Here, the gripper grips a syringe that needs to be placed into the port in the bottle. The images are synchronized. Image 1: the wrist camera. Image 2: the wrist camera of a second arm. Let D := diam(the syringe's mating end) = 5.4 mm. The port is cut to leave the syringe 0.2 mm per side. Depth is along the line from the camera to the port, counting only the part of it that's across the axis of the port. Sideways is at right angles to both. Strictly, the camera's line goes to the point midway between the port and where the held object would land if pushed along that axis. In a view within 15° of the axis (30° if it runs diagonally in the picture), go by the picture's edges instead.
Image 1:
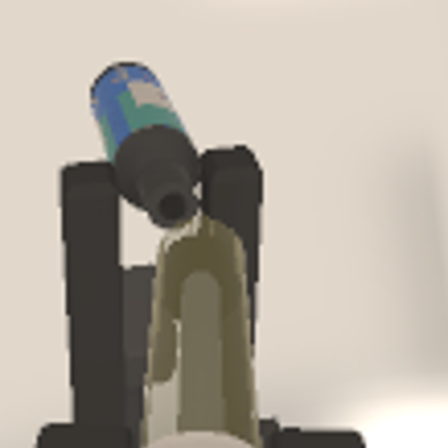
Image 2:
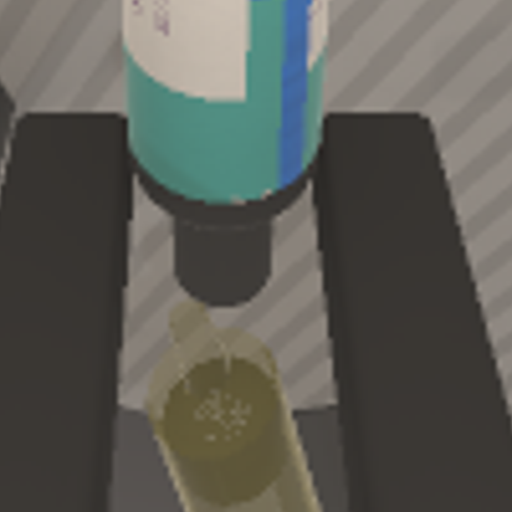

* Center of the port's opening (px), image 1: (173, 206)
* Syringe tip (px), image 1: (200, 224)
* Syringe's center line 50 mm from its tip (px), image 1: (200, 381)
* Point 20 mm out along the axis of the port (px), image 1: (193, 254)
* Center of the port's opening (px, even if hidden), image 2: (222, 263)
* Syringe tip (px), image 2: (188, 318)
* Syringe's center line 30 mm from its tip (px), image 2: (241, 473)
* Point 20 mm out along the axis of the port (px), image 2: (221, 382)
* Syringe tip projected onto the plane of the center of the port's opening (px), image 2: (187, 264)
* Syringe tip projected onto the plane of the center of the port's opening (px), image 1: (191, 205)
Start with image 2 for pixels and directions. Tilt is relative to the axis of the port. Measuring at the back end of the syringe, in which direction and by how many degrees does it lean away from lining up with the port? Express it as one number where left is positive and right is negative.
-12°
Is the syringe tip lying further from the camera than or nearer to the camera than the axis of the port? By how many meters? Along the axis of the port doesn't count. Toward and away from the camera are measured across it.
Nearer, 0.0001 m
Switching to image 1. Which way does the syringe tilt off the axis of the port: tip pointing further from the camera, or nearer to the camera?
Further
